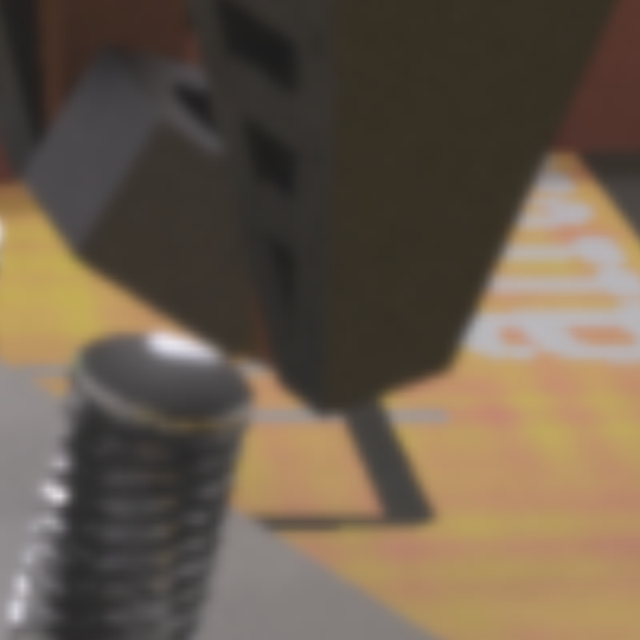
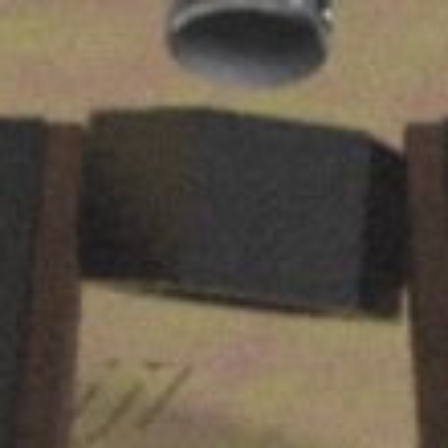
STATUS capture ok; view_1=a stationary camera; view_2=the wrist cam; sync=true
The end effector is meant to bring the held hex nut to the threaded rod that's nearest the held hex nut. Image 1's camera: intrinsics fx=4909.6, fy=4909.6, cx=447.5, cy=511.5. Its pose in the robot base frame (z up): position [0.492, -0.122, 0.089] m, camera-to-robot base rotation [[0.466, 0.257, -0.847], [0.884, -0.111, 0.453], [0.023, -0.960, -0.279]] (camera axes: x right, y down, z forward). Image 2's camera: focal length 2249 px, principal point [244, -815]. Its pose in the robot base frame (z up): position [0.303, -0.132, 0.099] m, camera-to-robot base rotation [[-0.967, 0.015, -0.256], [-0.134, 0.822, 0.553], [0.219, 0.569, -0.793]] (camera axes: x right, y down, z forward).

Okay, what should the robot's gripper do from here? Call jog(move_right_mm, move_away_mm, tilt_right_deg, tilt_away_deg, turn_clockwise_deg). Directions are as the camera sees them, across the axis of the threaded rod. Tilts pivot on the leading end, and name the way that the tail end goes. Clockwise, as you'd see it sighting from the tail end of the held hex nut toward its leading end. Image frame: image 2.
jog(-0.6, 0.6, 3, -21, 0)

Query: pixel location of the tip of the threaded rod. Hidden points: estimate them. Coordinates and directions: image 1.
[165, 374]

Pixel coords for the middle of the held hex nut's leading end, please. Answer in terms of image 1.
[171, 280]

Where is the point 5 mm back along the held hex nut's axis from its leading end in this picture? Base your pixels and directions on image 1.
[223, 199]

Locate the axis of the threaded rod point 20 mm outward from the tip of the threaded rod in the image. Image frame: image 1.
[250, 19]

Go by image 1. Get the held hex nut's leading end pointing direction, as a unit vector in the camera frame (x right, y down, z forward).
[-0.54, 0.81, 0.24]

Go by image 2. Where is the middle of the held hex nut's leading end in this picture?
[253, 131]

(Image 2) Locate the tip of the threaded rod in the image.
[247, 49]

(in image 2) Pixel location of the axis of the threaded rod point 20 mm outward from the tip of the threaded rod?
[227, 419]

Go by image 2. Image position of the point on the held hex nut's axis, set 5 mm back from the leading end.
[242, 230]

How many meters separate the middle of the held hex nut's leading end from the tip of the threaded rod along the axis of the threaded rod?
0.005 m

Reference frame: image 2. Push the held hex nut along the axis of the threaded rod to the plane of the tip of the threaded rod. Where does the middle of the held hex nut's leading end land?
[257, 45]

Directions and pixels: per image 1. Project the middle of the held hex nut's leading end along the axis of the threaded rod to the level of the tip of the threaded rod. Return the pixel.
[150, 369]
